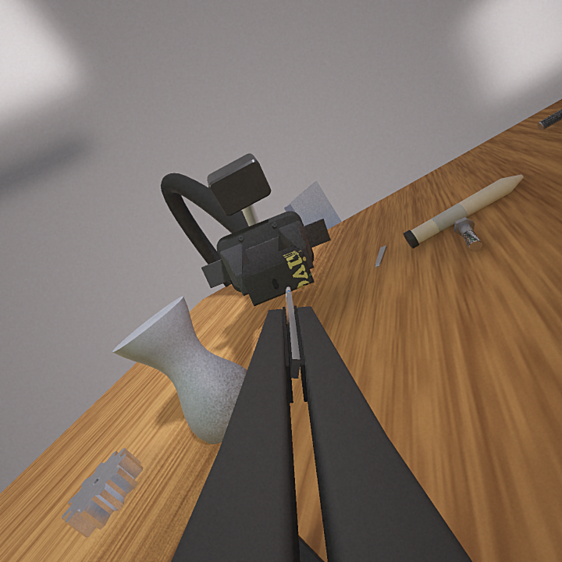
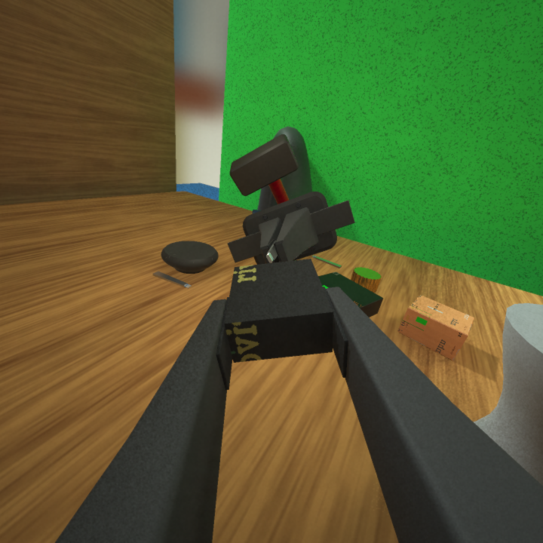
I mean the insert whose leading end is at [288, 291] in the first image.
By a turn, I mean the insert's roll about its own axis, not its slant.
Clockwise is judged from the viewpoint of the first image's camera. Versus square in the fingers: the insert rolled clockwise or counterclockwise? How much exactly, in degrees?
clockwise, 9°
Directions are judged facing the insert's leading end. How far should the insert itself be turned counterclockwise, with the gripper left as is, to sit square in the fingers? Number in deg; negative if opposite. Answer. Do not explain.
-9
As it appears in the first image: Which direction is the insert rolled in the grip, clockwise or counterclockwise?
clockwise
